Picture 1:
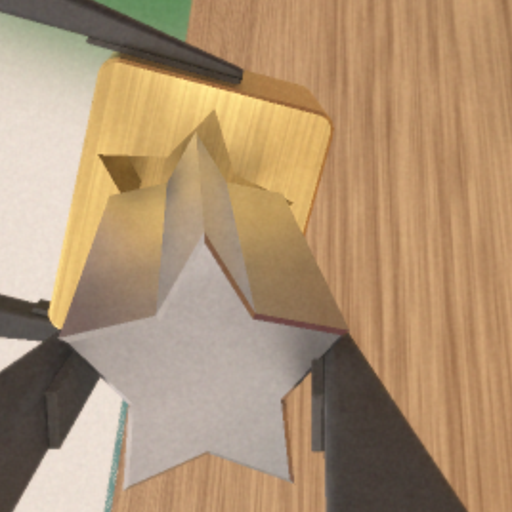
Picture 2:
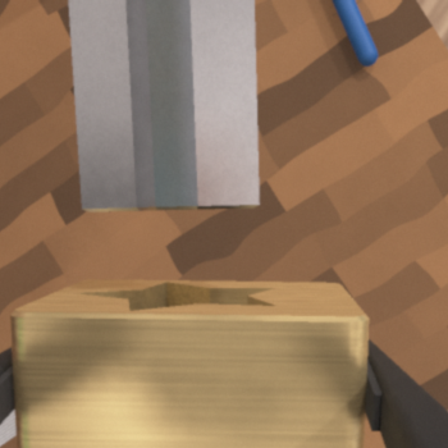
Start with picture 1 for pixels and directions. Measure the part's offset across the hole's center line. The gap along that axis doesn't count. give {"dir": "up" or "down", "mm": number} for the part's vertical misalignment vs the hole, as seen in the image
{"dir": "up", "mm": 1.7}

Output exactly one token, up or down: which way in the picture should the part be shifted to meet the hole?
down

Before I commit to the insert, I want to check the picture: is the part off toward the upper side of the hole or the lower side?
It's off toward the upper side in the picture.

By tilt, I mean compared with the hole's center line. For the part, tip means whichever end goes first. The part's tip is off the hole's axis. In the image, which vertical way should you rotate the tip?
Up

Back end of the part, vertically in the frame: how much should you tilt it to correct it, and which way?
1.9°, down

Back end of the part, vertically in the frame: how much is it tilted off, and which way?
1.9°, up

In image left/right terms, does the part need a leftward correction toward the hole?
Yes

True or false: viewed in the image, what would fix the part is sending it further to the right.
False

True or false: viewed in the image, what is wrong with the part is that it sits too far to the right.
True

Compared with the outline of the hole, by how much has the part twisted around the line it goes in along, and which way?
Anticlockwise, 14.6°.
